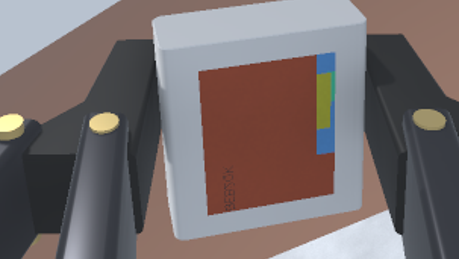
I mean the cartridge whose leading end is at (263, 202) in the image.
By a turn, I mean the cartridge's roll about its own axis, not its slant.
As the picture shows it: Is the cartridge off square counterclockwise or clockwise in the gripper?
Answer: Counterclockwise
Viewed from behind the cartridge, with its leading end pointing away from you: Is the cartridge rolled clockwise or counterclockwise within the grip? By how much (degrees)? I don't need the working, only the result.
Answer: 13° counterclockwise
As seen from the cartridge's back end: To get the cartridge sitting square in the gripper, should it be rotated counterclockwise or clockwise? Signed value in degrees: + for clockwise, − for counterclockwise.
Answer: 13
